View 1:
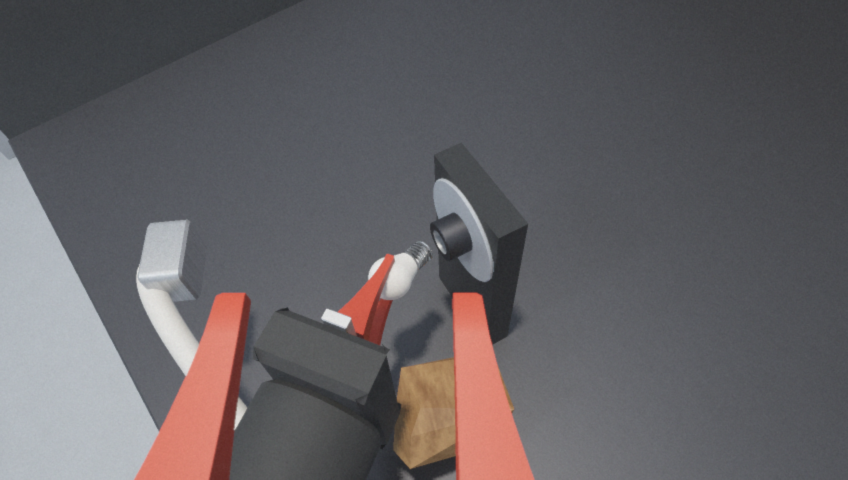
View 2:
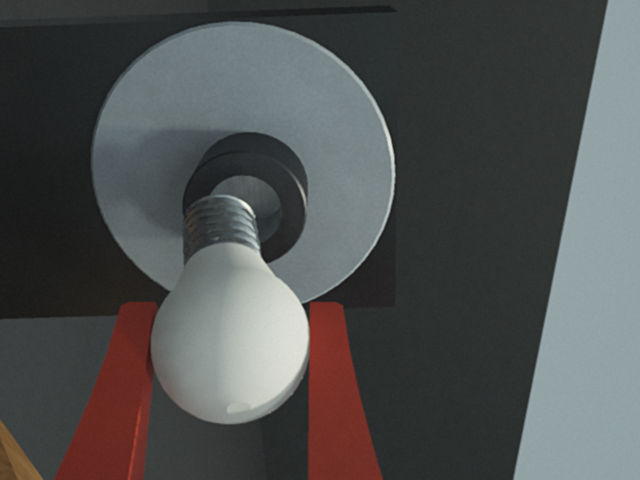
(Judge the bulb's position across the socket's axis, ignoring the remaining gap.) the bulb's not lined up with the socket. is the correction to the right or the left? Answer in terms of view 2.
to the right
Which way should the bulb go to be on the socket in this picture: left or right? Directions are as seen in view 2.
right
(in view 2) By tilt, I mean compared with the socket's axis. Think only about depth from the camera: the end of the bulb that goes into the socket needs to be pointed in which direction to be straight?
Away from the camera
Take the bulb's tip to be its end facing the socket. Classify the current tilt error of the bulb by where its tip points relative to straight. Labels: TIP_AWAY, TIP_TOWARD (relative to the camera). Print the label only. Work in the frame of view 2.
TIP_TOWARD
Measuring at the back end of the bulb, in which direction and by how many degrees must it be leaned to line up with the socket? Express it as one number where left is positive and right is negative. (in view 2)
+16.3°
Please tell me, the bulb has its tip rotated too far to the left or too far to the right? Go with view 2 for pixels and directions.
Too far to the left.
